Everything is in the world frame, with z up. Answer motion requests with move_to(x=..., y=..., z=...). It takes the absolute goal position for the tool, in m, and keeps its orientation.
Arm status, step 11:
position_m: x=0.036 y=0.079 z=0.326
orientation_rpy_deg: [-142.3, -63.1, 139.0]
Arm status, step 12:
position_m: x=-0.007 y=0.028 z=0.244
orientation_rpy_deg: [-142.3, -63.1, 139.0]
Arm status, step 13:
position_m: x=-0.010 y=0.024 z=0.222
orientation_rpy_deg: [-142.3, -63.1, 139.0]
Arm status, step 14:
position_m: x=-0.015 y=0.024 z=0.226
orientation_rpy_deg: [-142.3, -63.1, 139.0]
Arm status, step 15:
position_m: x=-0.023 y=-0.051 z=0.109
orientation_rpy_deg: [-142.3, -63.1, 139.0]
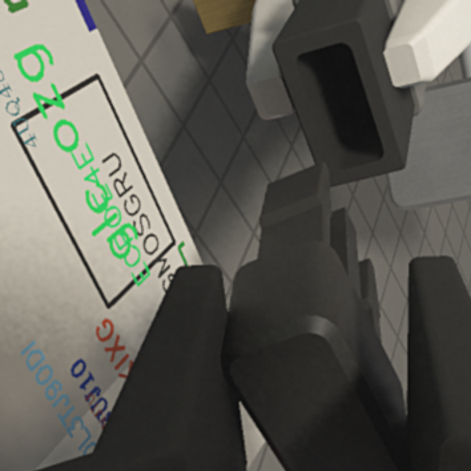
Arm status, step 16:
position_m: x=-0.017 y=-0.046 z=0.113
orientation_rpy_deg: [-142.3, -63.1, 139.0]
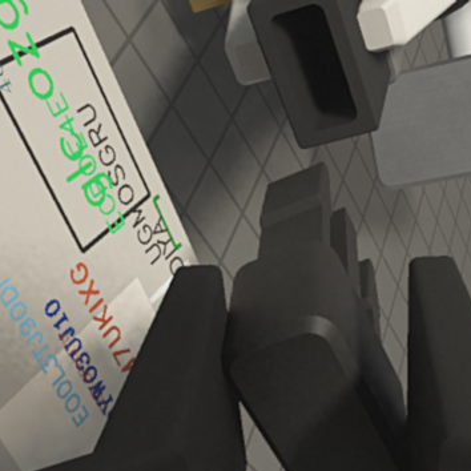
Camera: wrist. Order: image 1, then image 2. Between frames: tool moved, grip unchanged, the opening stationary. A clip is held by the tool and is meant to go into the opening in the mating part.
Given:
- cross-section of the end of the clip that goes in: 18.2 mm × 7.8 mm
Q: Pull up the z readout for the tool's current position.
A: 0.113 m
